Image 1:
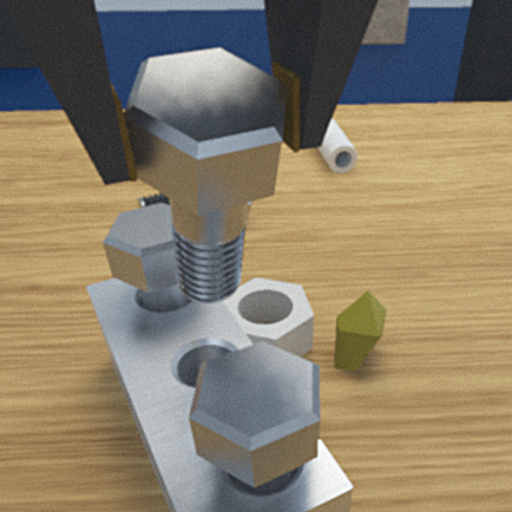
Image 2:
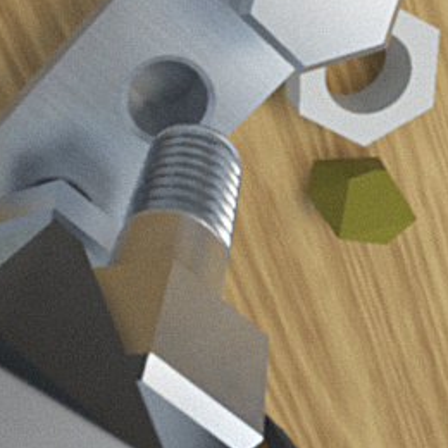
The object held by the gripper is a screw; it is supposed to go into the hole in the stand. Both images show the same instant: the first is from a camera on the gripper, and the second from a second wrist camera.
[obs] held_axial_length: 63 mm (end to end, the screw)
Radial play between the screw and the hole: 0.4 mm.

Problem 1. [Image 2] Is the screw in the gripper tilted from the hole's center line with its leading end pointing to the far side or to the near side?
near side

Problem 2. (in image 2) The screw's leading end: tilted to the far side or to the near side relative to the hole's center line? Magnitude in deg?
near side, 11 degrees

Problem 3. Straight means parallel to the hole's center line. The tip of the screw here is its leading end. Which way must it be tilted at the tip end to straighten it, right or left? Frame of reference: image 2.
left

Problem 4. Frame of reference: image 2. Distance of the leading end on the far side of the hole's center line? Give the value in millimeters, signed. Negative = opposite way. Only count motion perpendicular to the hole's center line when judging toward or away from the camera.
3.4

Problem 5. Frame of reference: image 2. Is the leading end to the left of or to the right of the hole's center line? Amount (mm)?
right, 3.6 mm

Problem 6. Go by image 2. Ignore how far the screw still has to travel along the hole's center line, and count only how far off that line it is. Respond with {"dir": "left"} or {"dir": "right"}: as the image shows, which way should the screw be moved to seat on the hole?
{"dir": "left"}

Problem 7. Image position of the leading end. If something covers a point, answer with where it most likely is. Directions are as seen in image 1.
(208, 278)

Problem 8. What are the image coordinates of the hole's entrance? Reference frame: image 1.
(206, 362)

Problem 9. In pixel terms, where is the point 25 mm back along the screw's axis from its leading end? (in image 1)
(209, 221)

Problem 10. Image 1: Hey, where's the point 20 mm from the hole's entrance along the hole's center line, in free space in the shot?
(199, 317)

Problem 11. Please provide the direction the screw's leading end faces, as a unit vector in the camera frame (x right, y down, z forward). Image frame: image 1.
[-0.15, 0.52, 0.84]

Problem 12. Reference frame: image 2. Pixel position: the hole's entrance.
(167, 102)

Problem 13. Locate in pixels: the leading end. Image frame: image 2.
(194, 162)

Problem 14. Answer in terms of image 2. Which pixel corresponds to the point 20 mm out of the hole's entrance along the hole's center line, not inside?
(171, 128)

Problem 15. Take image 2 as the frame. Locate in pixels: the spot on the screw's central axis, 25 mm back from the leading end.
(173, 245)

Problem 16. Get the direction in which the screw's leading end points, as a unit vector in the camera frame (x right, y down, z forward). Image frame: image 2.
[0.19, -0.51, 0.84]

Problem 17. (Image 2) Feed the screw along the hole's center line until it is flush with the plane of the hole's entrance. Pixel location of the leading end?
(184, 112)

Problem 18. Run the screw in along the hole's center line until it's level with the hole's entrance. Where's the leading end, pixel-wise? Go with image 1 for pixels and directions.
(219, 355)

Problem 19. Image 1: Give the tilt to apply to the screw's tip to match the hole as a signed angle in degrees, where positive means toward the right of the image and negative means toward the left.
+5°
